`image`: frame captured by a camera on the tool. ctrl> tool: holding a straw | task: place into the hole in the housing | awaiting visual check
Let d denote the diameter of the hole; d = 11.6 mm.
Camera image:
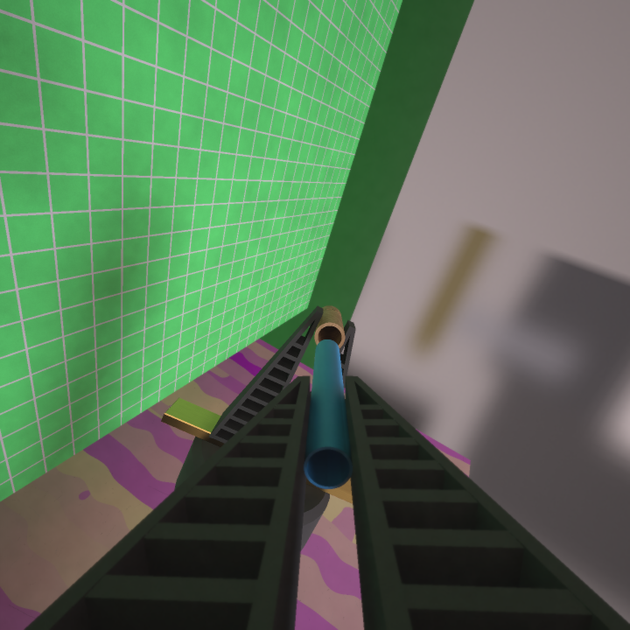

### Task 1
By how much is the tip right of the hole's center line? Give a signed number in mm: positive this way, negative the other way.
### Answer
-1.2
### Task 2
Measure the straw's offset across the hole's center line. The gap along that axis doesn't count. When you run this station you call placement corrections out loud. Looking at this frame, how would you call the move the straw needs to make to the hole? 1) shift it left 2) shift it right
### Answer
2
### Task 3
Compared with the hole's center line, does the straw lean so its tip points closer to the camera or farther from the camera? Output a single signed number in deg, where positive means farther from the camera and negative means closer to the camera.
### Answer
0
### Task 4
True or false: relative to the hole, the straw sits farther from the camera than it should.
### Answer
False
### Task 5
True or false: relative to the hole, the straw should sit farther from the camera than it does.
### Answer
True
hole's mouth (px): (329, 337)
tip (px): (327, 350)
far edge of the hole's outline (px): (329, 348)
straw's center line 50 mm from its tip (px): (327, 411)
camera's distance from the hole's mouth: 16.3 cm
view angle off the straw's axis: 19°
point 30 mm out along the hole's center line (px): (330, 359)
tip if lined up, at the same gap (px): (330, 353)
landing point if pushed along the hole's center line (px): (327, 335)
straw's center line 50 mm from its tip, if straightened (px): (327, 411)
